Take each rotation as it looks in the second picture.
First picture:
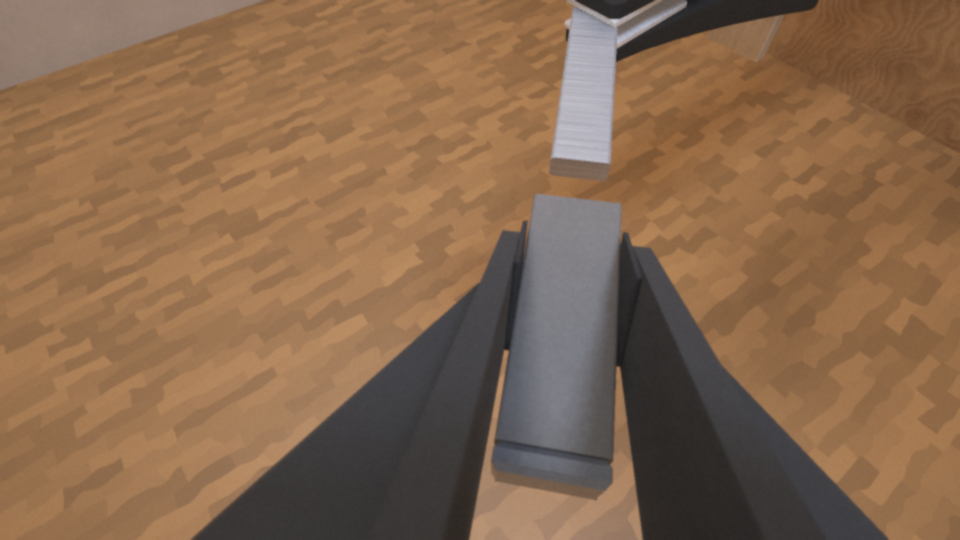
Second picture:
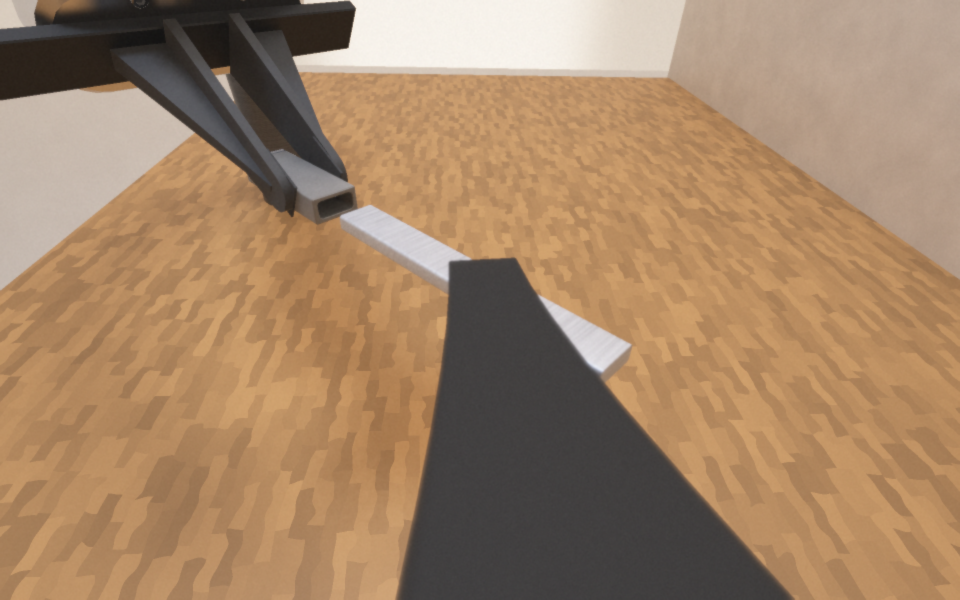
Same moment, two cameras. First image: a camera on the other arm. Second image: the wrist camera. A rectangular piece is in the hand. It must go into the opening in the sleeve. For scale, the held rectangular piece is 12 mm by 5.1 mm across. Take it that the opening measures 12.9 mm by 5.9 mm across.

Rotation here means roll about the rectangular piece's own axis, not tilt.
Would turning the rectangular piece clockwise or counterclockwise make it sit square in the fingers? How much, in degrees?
0.0°
